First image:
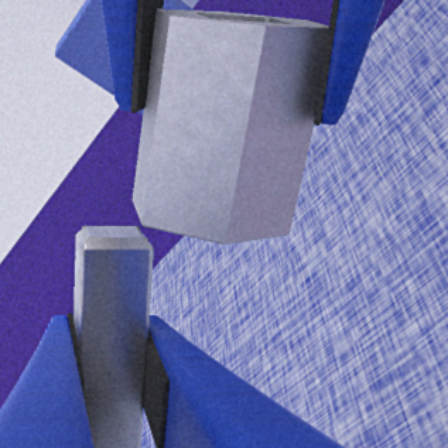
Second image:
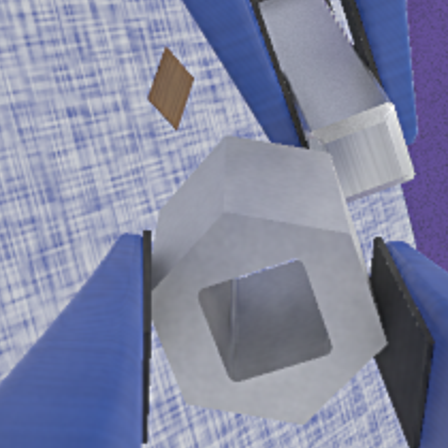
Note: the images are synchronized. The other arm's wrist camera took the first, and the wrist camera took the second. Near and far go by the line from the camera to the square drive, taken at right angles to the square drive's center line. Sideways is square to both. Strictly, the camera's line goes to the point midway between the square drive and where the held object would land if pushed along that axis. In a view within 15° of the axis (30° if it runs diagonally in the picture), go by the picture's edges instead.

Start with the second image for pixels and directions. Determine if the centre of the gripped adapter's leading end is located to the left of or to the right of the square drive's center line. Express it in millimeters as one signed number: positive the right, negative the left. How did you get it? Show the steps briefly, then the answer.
Leading end at (259, 227), square drive at (364, 160)
Gap along the axis ≈ 1.3 mm
Pushed straight on, it lands at (258, 222)
Its miss has a component of 121.0 px to the left
Scale that way ≈ 9.35 px/mm
Offset = 121.0 / 9.35 = 12.9 mm
Answer: -12.9
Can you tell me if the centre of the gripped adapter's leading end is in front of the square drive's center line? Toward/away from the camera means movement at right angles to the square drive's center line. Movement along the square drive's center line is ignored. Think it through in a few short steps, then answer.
The second image: leading end at (259, 227), square drive at (364, 160)
The first image: leading end at (207, 218), square drive at (113, 231)
Let g be the gap along the axis, d the offset away from the second image's camera, and s the offset to the right in the second image
s ≈ -12.9 mm
In the second image it looks 1.2 mm out along the axis: 0.41 g + 0.9 d + 0.11 s = 1.2
In the first image it looks 2.1 mm out along the axis: 0.98 g + 0.2 d - 0.03 s = 2.1
Solving: g = 1.3 mm, d = 2.3 mm
Answer: No
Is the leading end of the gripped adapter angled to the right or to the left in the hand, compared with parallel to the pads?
Right
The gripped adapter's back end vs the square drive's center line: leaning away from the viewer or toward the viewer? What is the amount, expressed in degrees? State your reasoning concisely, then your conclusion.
Leading end at (259, 227)
20 mm back along its center line: (263, 299)
If it were straight, that would be at (283, 315)
The difference has a component of 20.9 px toward the viewer
At about 9.3 px/mm, that's 20.9 / 9.3 = 2.2 mm
Its back end leans asin(2.2 / 20) = 6° that way, so its leading end points away from the viewer
Answer: Toward, 6°
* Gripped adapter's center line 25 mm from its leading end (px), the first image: (241, 19)
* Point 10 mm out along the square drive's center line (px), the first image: (117, 154)
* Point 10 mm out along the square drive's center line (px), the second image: (383, 197)
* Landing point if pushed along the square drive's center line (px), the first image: (206, 227)
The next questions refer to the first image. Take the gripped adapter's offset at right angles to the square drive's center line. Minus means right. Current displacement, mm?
-12.2 mm
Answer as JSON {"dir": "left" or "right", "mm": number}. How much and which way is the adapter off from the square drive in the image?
{"dir": "right", "mm": 12.2}
